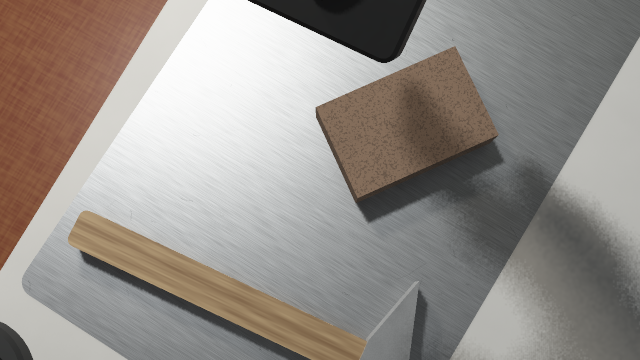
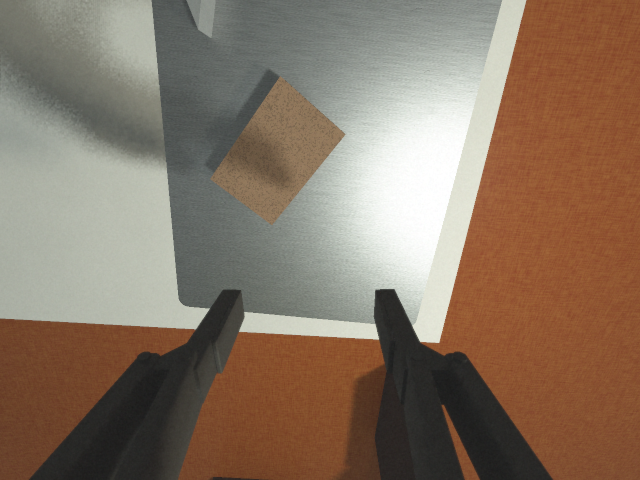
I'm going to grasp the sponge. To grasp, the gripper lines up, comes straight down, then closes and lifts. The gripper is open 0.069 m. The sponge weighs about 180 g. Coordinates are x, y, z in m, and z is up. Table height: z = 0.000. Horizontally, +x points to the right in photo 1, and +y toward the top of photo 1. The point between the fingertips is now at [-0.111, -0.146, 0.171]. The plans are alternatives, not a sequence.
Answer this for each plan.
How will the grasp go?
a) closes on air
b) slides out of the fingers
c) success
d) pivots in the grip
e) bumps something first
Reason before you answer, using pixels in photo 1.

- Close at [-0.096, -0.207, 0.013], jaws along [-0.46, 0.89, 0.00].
Open fingertips: [391, 76] and [437, 160]
Their height above the table: 0.013 m
Way in: a finger hits the sponge at [452, 153].
Answer: e

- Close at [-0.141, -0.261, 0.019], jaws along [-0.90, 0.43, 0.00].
Open fingertips: [307, 171] and [397, 213]
Their height above the table: 0.019 m
Way in: clear.
The fingers overlap it by 0.011 m from their tips.
They meet a corner or a slope.
That's too steep for friction to hold.
Answer: b
